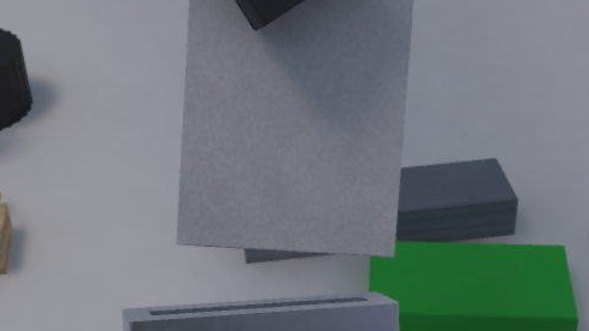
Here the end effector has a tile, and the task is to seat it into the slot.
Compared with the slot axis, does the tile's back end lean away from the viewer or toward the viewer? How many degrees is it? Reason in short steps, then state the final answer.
If it were straight, the tile would be seen about 83° from end-on
It's seen about 83° from end-on
Its back end leans 83 - 83 = 0°
Final answer: 0°

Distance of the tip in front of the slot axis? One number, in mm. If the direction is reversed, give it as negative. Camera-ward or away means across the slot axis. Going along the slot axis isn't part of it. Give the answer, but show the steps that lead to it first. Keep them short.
Tip at (285, 249), slot at (259, 306)
Gap along the axis ≈ 8.8 mm
Pushed straight in, it lands at (286, 304)
Its miss has a component of 0.9 px away from the viewer
Scale that way ≈ 1.1 px/mm
Offset = 0.9 / 1.1 = 0.8 mm
Final answer: -0.8

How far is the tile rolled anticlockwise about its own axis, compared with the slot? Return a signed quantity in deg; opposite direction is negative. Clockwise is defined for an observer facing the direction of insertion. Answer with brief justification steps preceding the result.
Across its tip, its midline runs from (176, 243) to (392, 256)
Matched to the slot, that would run from (177, 246) to (387, 253)
So it's rolled about 11° clockwise
Final answer: -11

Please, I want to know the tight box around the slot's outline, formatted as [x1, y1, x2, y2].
[148, 296, 368, 315]

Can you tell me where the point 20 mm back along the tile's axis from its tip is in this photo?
(293, 123)

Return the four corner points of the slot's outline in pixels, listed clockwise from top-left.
(148, 311), (361, 296), (368, 300), (151, 315)

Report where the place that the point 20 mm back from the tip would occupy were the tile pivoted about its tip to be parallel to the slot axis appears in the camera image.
(281, 123)

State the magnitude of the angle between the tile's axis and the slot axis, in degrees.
5°

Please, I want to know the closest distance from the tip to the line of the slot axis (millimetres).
4.4 mm
